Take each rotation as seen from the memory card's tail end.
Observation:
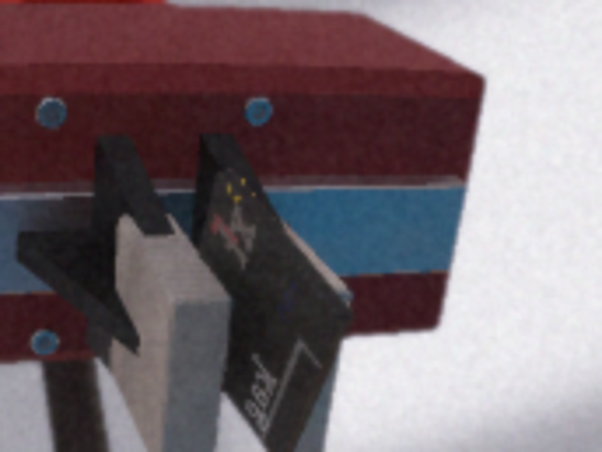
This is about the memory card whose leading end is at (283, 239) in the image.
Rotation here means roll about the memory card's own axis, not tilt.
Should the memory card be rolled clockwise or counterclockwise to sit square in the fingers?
Counterclockwise

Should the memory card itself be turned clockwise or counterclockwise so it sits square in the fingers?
Counterclockwise
